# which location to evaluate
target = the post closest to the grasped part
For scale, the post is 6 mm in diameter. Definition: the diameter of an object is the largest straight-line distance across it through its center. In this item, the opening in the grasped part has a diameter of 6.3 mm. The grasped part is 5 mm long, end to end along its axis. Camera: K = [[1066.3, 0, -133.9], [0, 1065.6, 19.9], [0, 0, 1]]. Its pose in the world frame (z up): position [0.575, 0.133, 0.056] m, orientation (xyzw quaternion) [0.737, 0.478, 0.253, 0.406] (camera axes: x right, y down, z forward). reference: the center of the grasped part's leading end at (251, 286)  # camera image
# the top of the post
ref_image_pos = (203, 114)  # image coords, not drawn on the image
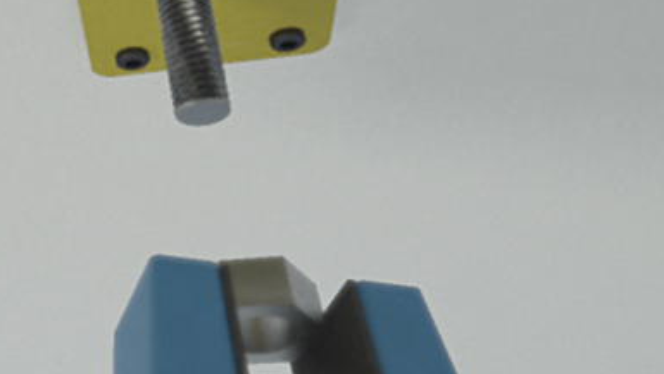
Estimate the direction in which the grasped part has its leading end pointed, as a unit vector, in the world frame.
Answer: [0.25, -0.04, -0.97]
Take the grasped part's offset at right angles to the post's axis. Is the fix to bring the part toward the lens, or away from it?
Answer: Away from the lens, 3.8 mm.
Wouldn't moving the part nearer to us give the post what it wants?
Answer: No
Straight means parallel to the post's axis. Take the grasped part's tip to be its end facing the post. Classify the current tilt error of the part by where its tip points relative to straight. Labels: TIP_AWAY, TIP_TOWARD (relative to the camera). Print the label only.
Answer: TIP_AWAY
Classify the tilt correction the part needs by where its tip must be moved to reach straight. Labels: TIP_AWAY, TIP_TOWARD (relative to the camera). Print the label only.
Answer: TIP_TOWARD
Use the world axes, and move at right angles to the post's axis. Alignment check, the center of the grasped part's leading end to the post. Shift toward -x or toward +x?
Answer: +x
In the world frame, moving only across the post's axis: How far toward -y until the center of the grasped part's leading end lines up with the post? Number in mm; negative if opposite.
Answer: 1.9
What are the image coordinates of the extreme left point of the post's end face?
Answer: (174, 118)
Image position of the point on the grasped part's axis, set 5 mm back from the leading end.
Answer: (261, 334)
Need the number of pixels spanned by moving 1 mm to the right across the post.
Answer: 9.9
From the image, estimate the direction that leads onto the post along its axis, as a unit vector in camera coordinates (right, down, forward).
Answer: [0.02, -0.84, 0.54]
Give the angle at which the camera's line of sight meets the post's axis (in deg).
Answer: 63.3
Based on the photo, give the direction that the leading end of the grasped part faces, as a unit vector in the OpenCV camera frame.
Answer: [0.09, -0.68, 0.73]
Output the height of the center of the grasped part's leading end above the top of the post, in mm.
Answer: 19.9
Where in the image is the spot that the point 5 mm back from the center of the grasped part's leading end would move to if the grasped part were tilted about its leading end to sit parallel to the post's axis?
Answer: (261, 340)
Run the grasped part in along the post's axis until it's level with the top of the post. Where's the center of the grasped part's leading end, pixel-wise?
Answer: (216, 95)
